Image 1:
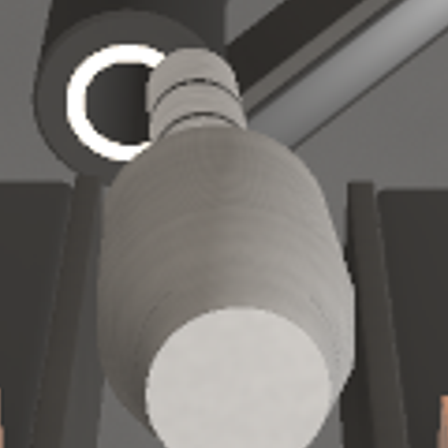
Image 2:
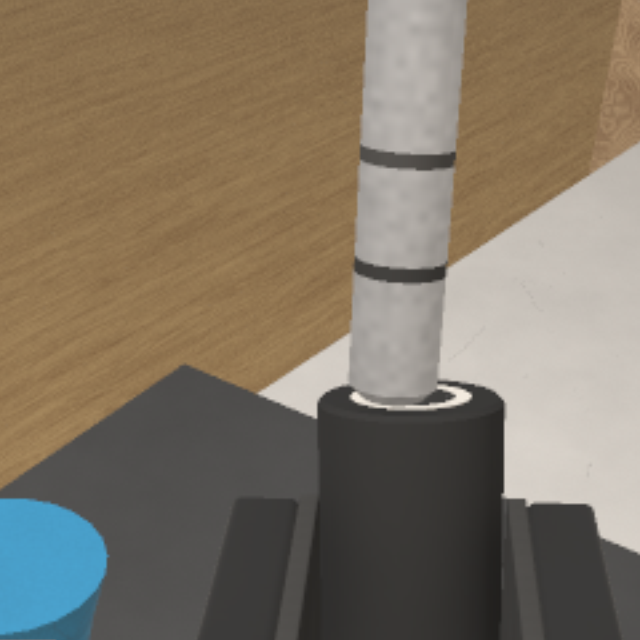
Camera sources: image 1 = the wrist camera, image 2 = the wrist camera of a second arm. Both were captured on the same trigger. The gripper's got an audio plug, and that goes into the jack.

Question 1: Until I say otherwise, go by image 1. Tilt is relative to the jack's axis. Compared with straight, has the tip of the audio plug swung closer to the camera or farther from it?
farther
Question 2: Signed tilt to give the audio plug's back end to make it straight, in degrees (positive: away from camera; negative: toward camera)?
+7°
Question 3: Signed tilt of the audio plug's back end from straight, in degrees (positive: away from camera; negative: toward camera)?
-7°
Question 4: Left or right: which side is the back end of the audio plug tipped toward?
Right
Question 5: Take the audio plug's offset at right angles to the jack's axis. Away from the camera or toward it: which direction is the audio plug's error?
Toward the camera.
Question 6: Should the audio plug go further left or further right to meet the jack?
left
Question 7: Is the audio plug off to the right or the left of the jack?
It's off to the right.
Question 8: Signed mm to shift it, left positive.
4.3 mm
